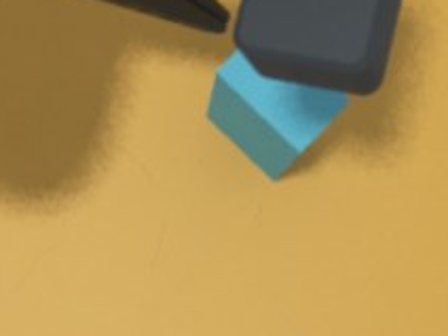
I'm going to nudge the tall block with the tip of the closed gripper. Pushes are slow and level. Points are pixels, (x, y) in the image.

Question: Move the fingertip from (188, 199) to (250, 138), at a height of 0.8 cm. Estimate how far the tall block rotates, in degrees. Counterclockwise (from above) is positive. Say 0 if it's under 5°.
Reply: 0
